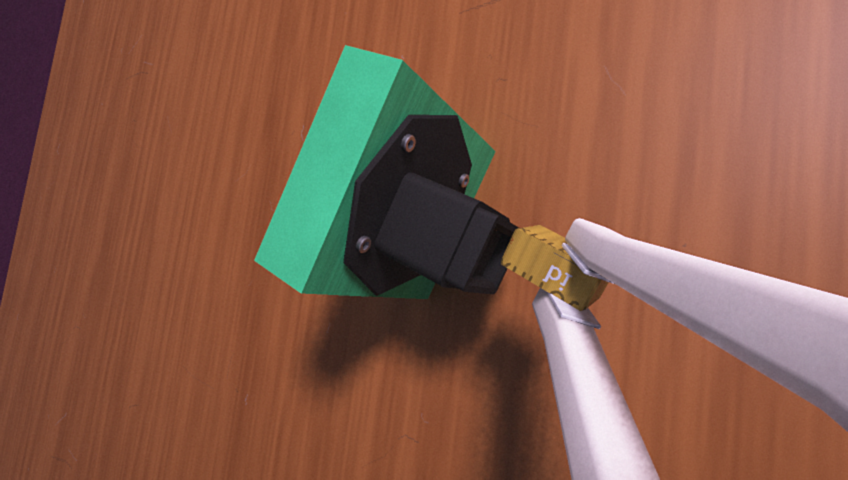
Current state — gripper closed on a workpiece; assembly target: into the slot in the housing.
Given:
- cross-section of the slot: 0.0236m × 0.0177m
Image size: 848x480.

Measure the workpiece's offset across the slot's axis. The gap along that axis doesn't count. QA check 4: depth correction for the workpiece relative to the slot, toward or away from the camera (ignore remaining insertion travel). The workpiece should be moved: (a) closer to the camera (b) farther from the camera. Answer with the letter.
b
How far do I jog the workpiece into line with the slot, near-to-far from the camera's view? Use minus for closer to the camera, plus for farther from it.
+14 mm
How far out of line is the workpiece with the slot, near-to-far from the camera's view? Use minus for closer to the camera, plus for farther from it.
-14 mm
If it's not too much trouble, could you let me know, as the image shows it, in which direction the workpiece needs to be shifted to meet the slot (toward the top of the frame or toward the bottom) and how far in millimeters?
Toward the bottom of the frame, 8 mm
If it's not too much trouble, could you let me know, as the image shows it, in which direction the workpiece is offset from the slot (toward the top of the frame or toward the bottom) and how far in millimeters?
Toward the top of the frame, 8 mm
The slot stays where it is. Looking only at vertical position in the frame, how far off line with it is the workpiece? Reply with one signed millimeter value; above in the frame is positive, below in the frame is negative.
+8 mm
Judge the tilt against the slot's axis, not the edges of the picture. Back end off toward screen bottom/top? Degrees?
Toward screen bottom, 5°
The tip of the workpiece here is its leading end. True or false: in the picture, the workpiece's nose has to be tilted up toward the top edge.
False
